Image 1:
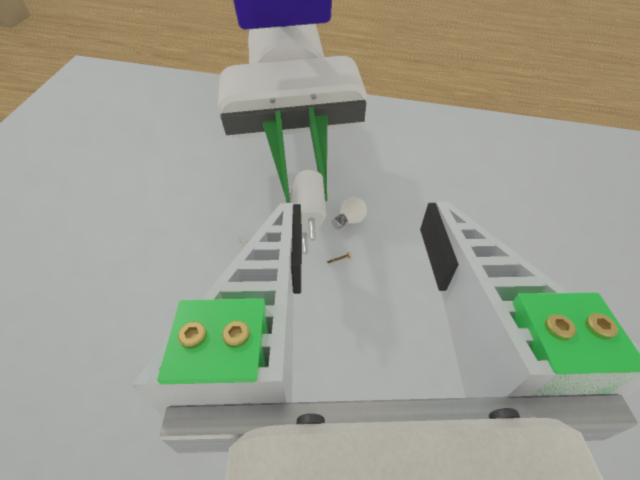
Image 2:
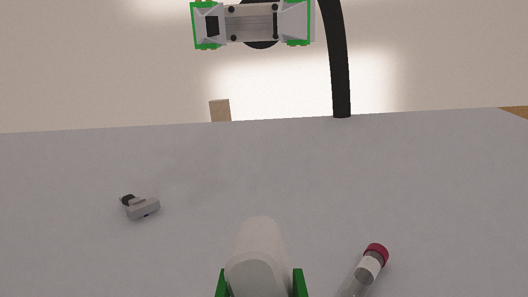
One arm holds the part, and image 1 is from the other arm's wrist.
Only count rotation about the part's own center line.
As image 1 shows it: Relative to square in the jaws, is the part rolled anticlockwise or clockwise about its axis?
Clockwise
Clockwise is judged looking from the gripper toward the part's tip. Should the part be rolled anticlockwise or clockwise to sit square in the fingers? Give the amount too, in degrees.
Clockwise, 17°
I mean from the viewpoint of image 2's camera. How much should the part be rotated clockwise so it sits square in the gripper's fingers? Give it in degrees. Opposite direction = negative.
17
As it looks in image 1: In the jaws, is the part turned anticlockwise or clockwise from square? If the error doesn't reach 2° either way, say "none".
Clockwise
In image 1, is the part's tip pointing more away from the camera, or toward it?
Toward
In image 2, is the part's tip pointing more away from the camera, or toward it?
Away
